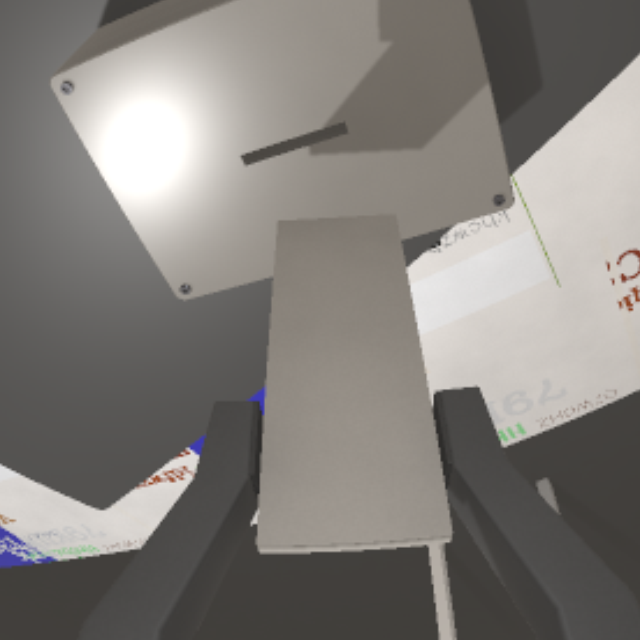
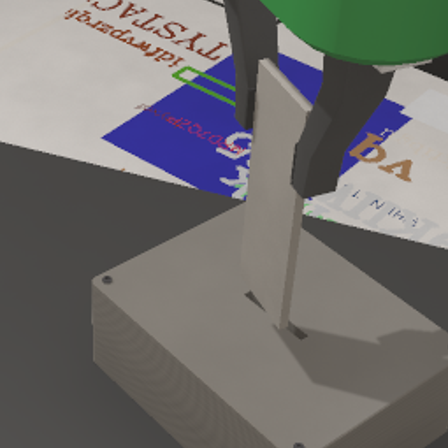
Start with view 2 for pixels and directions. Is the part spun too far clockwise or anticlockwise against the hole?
clockwise
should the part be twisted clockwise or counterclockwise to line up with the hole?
counterclockwise
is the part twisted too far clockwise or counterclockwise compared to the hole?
clockwise
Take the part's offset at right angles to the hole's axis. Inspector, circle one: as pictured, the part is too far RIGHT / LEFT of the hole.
Left
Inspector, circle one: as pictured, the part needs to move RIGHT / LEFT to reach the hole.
Right
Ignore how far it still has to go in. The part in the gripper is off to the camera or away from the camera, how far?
To the camera, 17.3 mm.
